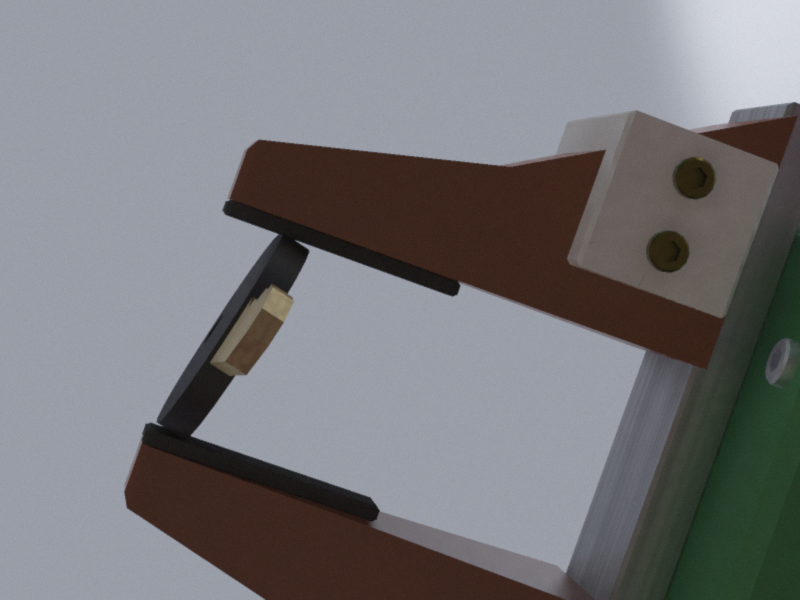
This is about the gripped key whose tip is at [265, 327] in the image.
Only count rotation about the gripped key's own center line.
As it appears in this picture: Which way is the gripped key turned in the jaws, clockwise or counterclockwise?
Clockwise
